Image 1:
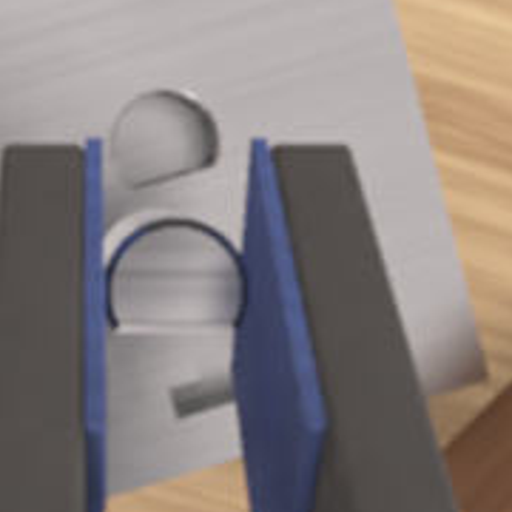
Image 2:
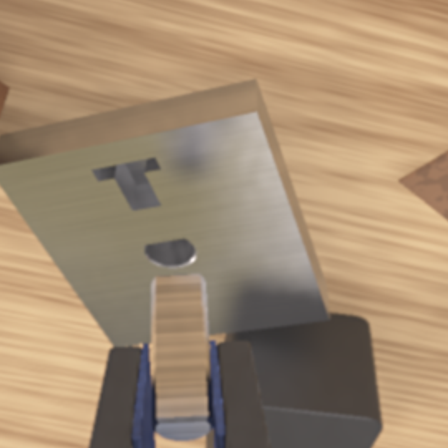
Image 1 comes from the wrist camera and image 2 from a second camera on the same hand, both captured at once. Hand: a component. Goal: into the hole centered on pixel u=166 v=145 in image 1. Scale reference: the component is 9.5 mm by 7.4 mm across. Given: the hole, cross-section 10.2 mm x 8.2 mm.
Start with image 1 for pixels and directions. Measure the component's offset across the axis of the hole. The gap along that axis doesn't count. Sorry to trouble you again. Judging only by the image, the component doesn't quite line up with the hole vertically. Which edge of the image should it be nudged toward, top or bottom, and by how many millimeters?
Top, 10.4 mm

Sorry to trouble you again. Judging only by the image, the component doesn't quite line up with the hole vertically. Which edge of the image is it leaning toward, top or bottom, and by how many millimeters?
Bottom, 10.4 mm

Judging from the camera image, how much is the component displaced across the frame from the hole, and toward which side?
3.3 mm toward the left

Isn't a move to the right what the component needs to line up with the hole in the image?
Yes

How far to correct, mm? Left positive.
-3.3 mm

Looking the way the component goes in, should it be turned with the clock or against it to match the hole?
Against it

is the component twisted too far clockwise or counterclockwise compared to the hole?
clockwise

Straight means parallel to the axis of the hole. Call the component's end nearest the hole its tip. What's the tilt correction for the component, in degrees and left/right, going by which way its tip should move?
5° left

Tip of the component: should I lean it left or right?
Left.

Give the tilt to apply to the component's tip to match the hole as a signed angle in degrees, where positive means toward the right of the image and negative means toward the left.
-5°
